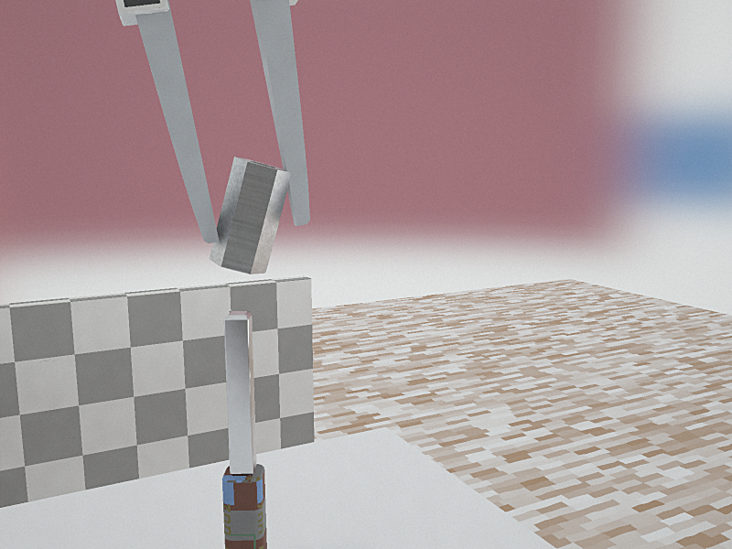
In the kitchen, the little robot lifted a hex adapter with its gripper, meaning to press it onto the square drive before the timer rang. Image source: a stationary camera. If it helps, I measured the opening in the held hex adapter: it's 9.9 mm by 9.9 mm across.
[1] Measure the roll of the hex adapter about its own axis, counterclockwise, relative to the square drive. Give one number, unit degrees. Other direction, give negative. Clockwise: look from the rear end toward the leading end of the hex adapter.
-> +6
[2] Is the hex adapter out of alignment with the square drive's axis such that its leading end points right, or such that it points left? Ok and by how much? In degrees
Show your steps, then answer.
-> Leading end at (237, 266)
30 mm back along its center line: (256, 191)
If it were straight, that would be at (234, 188)
The difference has a component of 21.7 px right
At about 2.65 px/mm, that's 21.7 / 2.65 = 8.2 mm
Its rear end leans asin(8.2 / 30) = 16° that way, so its leading end points left
Final answer: 16° left
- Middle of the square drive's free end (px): (237, 313)
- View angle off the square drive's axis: 77°
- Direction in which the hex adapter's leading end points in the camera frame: [-0.27, 0.95, 0.16]
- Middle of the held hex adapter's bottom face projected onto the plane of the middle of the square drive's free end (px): (239, 311)
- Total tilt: 16°
